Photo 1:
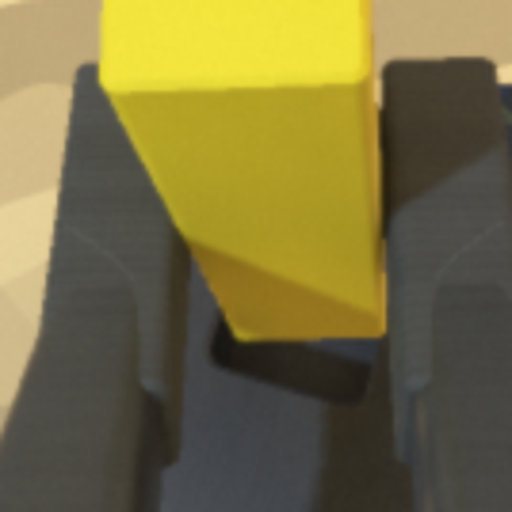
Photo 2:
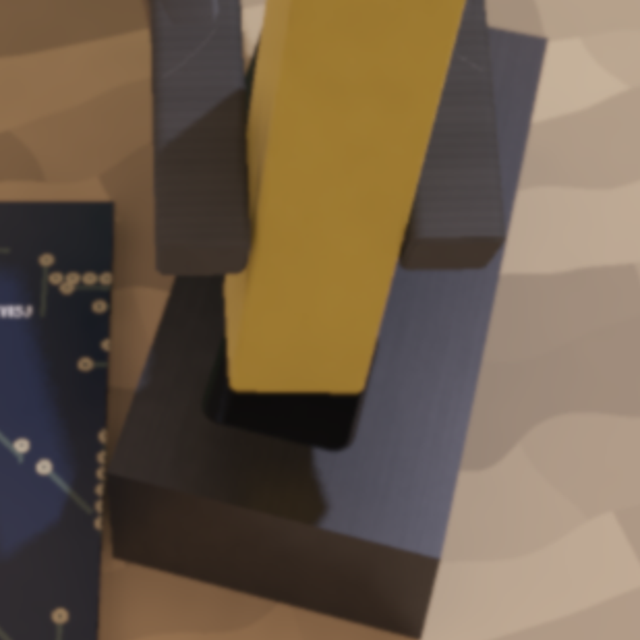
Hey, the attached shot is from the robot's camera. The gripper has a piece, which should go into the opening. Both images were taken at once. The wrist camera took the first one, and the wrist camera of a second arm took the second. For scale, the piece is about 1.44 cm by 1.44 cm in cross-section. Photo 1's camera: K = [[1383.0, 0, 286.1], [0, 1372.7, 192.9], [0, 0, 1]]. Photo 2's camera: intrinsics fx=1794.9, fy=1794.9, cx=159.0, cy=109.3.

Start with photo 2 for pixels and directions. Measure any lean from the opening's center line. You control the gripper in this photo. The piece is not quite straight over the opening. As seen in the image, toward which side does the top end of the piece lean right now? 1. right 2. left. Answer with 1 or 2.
1

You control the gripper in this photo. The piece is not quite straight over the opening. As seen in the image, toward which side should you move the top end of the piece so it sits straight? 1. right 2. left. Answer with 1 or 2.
2

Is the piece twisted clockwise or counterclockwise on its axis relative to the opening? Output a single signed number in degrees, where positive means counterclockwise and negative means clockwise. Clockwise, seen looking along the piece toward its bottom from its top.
17

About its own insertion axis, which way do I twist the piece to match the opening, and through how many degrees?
Clockwise, through 17 degrees.

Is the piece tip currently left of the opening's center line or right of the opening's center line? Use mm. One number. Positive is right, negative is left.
-0.2

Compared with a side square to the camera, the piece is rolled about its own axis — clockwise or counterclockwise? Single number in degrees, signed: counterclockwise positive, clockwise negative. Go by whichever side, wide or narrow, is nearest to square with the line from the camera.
13

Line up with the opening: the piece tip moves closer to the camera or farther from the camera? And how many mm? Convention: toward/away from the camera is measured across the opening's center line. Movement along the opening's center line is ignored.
1.6 mm farther
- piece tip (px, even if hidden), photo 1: (309, 266)
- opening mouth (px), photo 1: (305, 308)
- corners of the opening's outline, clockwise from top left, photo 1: (253, 214), (404, 256), (360, 406), (204, 360)
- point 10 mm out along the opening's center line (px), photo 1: (305, 281)
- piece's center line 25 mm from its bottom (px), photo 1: (288, 182)
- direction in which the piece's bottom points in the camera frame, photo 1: [0.08, 0.32, 0.94]
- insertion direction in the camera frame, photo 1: [0.02, 0.33, 0.94]
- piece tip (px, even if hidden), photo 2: (292, 337)
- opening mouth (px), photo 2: (291, 372)
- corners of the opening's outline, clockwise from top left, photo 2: (239, 298), (376, 331), (346, 451), (202, 415)
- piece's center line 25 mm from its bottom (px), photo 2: (320, 195)
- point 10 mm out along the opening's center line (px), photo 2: (295, 324)
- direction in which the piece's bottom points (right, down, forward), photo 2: [-0.06, 0.65, 0.75]
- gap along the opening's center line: 9.8 mm
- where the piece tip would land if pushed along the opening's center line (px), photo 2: (288, 384)
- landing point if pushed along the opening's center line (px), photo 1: (309, 293)
